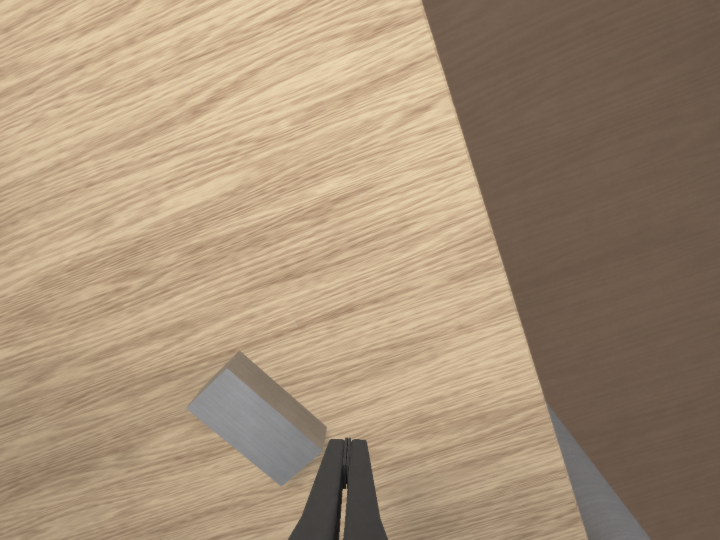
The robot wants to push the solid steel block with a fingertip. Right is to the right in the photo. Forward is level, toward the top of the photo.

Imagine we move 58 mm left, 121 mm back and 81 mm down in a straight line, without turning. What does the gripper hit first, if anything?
Nothing
